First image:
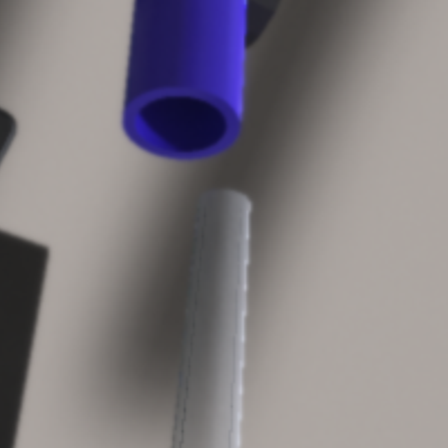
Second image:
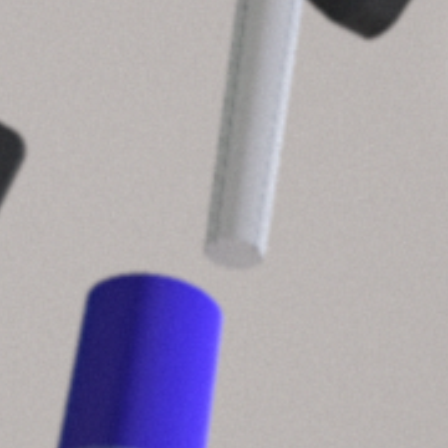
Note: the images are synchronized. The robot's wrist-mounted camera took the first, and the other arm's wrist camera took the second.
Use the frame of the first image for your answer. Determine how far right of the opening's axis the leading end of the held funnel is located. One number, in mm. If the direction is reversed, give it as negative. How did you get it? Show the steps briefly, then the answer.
Tip at (223, 202), opening at (180, 124)
Gap along the axis ≈ 6.5 mm
Pushed straight in, it lands at (226, 152)
Its miss has a component of 47.0 px right
Scale that way ≈ 9.44 px/mm
Offset = 47.0 / 9.44 = 5.0 mm
=> 5.0
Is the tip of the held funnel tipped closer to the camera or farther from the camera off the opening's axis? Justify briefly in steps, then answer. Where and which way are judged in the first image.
Tip at (223, 202)
20 mm back along its center line: (210, 377)
If it were straight, that would be at (215, 372)
The difference has a component of 5.4 px farther from the camera
At about 4.6 px/mm, that's 5.4 / 4.6 = 1.2 mm
Its rear end leans asin(1.2 / 20) = 3° that way, so its tip points closer to the camera
=> Closer
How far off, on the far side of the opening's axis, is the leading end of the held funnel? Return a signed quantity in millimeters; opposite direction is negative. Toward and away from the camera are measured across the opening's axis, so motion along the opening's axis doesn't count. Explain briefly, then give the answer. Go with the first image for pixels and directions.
The first image: tip at (223, 202), opening at (180, 124)
The second image: tip at (233, 254), opening at (153, 311)
Let g be the gap along the axis, d the offset away from the first image's camera, and s the offset to the right in the first image
s ≈ 5.0 mm
In the first image it looks 7.7 mm out along the axis: 0.8 g + 0.61 d - 0.01 s = 7.7
In the second image it looks 6.4 mm across the axis (right is positive): 0.46 d + 0.89 s = 6.4
Solving: g = 6.5 mm, d = 4.2 mm
=> 4.2
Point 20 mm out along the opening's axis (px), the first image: (168, 289)
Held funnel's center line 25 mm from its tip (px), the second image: (263, 43)
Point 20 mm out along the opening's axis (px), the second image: (180, 140)
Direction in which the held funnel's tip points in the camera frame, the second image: [-0.18, 0.83, -0.53]
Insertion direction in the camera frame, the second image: [-0.17, 0.80, -0.58]
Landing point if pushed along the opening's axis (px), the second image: (226, 313)
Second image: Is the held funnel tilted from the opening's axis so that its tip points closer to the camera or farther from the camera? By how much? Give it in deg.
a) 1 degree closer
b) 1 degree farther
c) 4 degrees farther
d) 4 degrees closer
c
